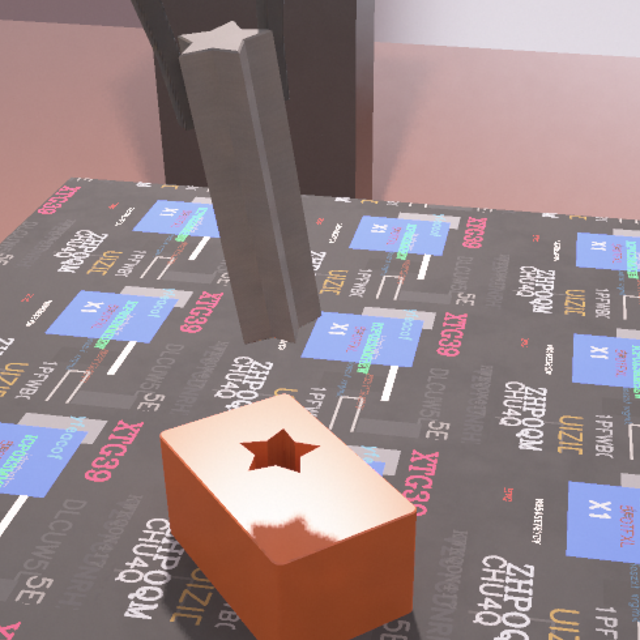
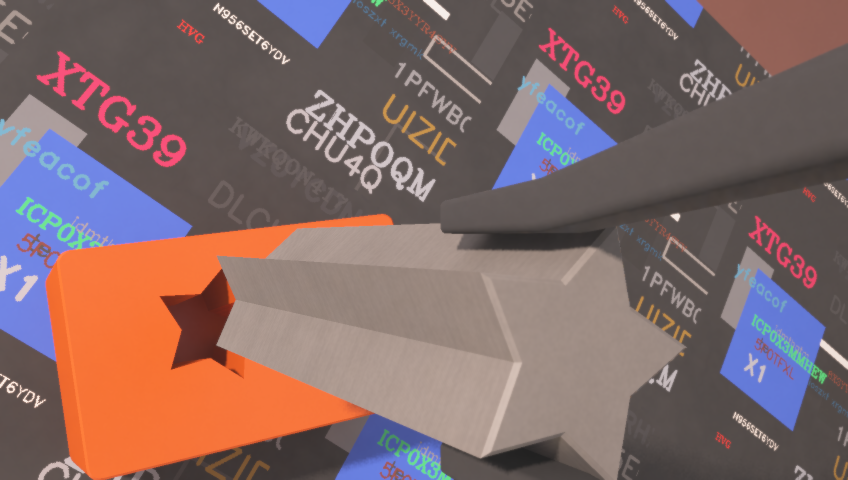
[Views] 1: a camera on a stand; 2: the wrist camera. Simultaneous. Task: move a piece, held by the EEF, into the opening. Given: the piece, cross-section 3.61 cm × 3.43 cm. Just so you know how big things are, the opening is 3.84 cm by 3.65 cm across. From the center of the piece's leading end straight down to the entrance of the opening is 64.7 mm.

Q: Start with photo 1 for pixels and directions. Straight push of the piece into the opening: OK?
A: Not yet. Tilt the piece's back end 8 degrees right and 4 degrees to the far side, pivoting on its tip. Turn it 7 degrees counterclockwise, as seen from its back end. Shift the piece 2 mm left and 1 mm to the near side. Then slide it straight in.
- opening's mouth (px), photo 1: (278, 451)
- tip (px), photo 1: (278, 325)
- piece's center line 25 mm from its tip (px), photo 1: (268, 274)
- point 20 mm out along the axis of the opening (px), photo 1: (276, 415)
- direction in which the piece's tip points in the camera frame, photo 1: [0.11, 0.77, 0.63]
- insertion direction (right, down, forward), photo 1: [-0.02, 0.82, 0.57]
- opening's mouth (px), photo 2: (215, 324)
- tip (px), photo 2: (274, 298)
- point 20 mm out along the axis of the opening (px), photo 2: (231, 319)
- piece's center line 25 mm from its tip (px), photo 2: (309, 304)
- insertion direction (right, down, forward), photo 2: [-0.46, 0.16, 0.87]
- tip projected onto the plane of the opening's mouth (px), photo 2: (214, 316)
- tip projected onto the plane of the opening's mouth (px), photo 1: (283, 450)
